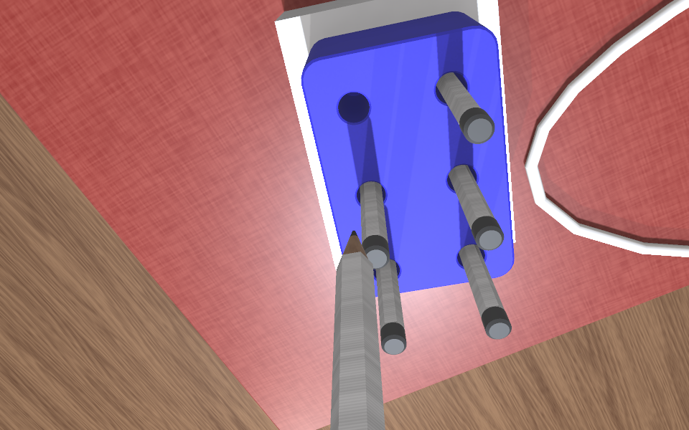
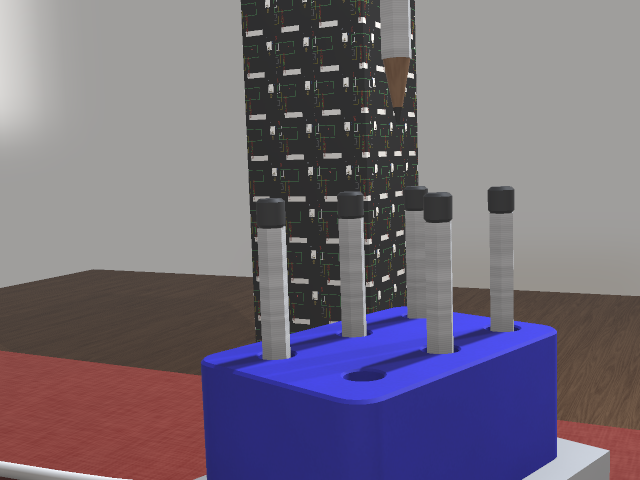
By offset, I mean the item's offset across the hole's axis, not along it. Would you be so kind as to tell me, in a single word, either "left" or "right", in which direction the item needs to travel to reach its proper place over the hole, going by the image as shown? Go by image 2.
left
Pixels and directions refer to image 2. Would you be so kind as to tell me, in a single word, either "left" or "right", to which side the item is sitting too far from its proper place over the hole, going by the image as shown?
right
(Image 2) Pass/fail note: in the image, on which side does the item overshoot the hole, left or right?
Right
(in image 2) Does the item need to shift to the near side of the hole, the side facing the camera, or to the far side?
near
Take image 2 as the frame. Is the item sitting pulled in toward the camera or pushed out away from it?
Pushed out away from the camera, 8.9 mm.
